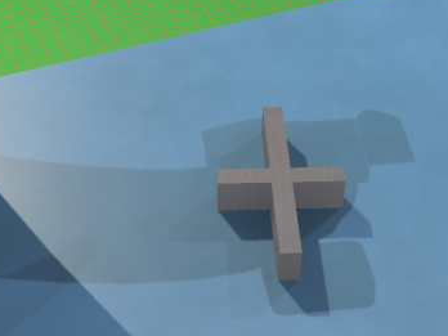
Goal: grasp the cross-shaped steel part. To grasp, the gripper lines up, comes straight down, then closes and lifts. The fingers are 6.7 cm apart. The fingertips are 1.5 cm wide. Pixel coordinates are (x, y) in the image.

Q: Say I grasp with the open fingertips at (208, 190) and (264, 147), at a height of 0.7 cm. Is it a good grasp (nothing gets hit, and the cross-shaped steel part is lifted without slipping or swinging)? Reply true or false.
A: false
